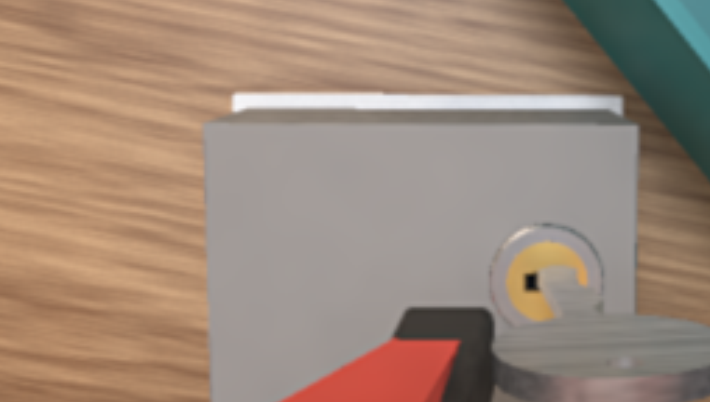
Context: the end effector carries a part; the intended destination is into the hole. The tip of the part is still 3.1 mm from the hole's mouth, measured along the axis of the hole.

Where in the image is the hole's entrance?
(547, 281)
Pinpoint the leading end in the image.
(557, 273)
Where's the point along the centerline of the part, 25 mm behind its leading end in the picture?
(582, 312)
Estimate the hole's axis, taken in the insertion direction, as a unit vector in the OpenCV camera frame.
[-0.12, -0.12, 0.98]
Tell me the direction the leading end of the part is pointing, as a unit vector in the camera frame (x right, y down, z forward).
[-0.18, -0.13, 0.98]
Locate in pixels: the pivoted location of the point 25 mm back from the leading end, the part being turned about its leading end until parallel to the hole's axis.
(572, 311)
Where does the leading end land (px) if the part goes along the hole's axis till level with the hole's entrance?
(555, 269)
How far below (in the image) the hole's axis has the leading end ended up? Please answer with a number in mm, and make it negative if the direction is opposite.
-2
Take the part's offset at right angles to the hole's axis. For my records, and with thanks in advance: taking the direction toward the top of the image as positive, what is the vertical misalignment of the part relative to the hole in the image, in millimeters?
+2 mm
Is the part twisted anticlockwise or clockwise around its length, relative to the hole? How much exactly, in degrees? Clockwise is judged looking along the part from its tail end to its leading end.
1° anticlockwise
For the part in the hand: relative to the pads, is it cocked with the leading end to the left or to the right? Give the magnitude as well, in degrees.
10° left
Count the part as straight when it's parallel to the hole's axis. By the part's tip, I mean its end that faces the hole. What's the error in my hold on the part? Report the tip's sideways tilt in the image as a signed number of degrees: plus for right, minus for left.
-3°
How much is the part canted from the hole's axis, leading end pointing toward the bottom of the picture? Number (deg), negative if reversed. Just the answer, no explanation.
0
